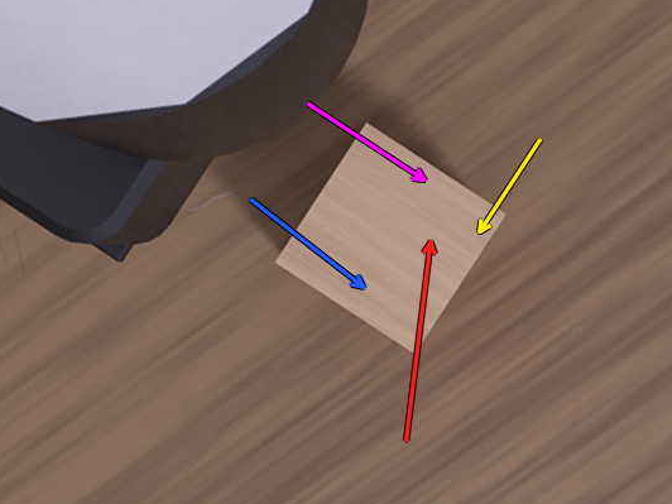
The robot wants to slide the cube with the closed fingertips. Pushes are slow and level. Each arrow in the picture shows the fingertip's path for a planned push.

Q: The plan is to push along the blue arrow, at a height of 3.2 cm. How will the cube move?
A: It slides, and turns counterclockwise by about 25° (seen from above).
